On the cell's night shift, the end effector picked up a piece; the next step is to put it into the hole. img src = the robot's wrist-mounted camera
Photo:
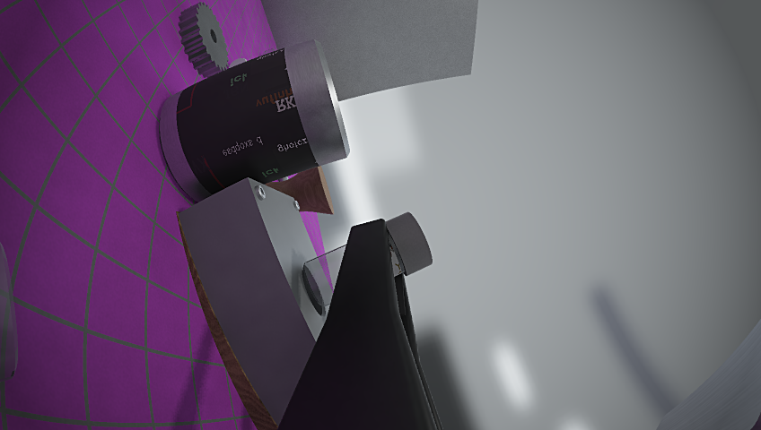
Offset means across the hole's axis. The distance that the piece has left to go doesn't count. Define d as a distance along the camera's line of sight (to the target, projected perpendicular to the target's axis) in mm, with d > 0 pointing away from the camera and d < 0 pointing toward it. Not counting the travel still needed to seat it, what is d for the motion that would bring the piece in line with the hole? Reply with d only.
4
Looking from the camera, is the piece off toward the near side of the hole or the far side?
Near side
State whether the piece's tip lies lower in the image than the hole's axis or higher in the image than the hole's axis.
higher
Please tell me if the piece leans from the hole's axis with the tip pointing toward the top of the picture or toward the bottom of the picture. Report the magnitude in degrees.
down, 1°
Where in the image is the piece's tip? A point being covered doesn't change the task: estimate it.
[312, 285]
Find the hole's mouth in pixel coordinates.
[314, 291]
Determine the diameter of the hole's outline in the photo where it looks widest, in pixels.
49 px
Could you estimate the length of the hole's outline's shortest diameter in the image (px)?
11 px
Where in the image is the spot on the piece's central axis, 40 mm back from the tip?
[399, 247]
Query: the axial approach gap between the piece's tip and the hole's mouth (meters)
0.002 m
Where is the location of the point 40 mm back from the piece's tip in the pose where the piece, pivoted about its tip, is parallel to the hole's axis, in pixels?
[401, 249]
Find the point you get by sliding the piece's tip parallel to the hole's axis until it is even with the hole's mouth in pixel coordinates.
[309, 286]
